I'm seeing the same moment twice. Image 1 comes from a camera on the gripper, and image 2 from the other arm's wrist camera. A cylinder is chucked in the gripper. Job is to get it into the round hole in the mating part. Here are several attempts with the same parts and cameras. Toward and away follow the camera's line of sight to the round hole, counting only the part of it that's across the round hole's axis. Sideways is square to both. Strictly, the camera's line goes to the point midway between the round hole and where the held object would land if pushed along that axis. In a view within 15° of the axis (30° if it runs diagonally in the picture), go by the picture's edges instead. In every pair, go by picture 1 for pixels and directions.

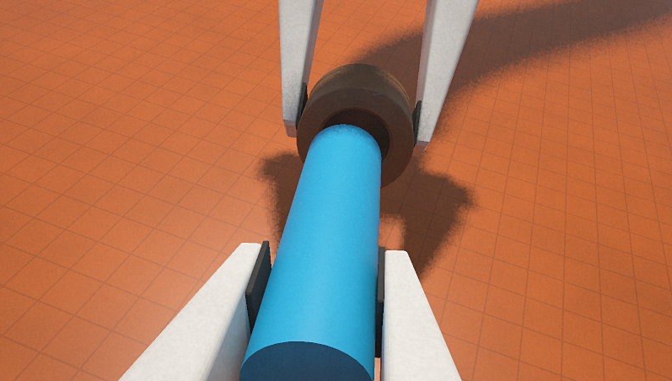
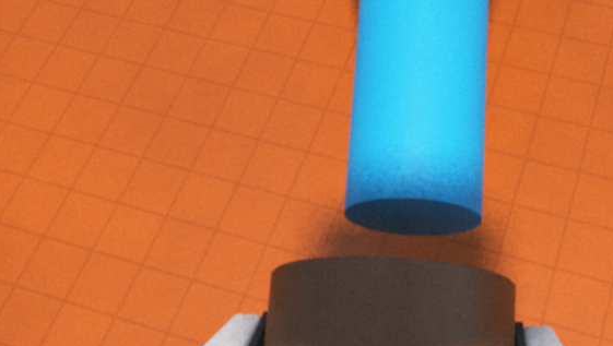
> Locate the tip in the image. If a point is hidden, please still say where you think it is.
[344, 158]

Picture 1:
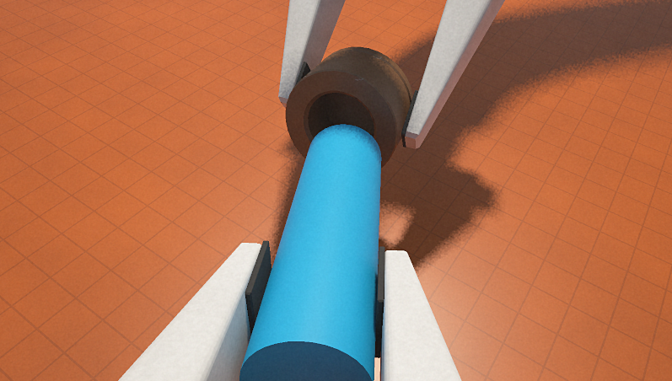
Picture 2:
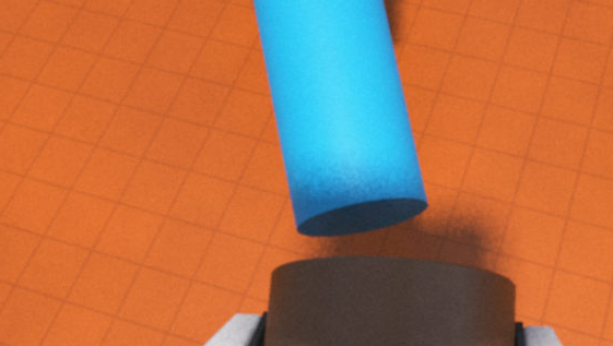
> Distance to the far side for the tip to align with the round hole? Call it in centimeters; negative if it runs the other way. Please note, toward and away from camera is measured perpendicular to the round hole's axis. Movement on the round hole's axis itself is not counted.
-0.03
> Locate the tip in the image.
[344, 158]

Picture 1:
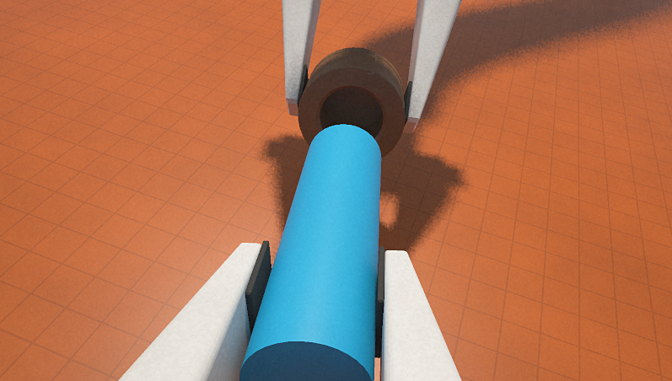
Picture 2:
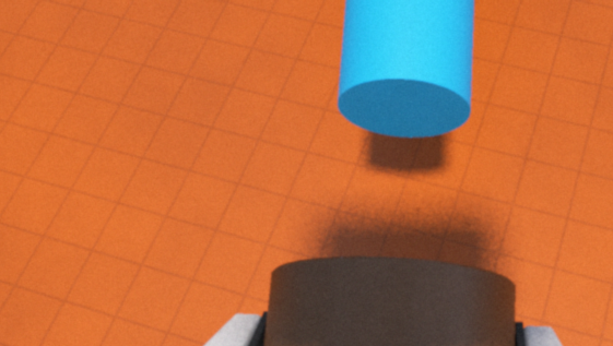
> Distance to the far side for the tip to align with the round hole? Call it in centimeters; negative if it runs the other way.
0.00
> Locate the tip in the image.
[344, 158]

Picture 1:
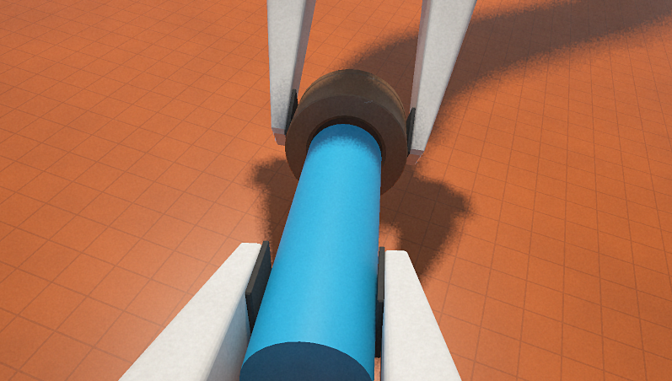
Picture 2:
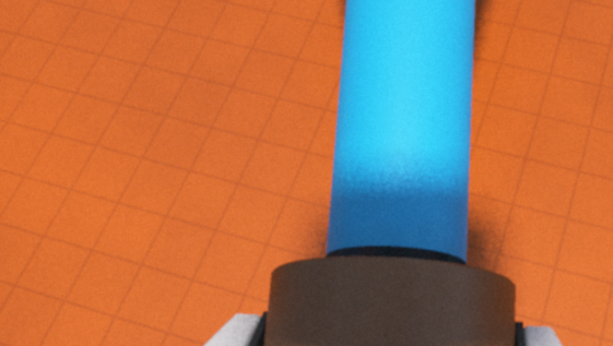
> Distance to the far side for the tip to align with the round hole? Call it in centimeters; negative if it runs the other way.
0.00
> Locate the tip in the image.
[344, 157]
